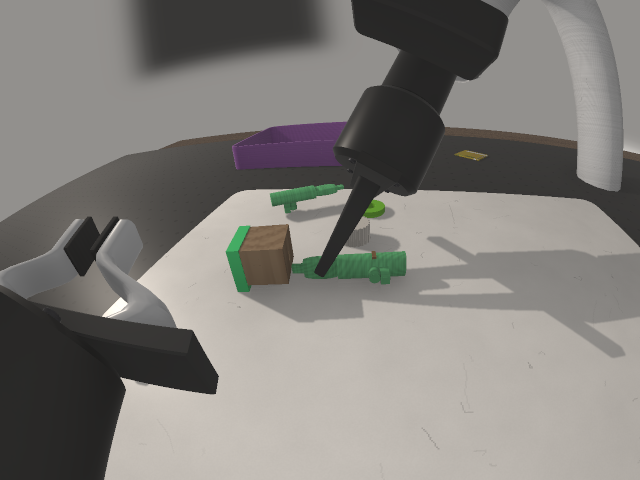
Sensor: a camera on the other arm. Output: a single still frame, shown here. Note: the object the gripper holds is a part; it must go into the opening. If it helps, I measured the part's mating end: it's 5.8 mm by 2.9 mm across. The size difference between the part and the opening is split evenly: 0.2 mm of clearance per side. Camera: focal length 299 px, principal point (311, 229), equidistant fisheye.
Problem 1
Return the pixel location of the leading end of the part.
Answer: (292, 268)
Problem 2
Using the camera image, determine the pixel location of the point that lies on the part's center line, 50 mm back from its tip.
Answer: (372, 265)
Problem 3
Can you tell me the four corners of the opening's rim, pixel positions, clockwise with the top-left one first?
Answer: (288, 250), (289, 258), (289, 261), (287, 253)
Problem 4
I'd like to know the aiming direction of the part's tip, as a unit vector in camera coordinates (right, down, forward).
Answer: [-0.99, 0.05, 0.13]
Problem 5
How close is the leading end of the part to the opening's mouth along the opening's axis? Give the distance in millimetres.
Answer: 2 mm
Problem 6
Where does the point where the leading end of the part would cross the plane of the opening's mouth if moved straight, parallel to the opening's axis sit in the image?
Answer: (289, 268)
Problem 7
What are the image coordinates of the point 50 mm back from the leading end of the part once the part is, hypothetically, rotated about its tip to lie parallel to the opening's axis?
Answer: (372, 263)
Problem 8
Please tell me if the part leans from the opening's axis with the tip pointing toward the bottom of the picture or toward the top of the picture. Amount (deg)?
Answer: Up, 1°
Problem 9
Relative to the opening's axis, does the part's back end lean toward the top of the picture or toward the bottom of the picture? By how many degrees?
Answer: Down, 1°
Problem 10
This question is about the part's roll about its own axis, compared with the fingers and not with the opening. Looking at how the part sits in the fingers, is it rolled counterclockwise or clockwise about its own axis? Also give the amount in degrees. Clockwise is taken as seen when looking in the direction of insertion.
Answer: Hard to tell from this view: somewhere between 0° and 50° counterclockwise. I'd look again from closer, or from another side.
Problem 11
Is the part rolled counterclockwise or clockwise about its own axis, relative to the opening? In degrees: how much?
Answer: Hard to tell from this view: probably between 20° clockwise and 31° counterclockwise. A closer look or another angle would help.
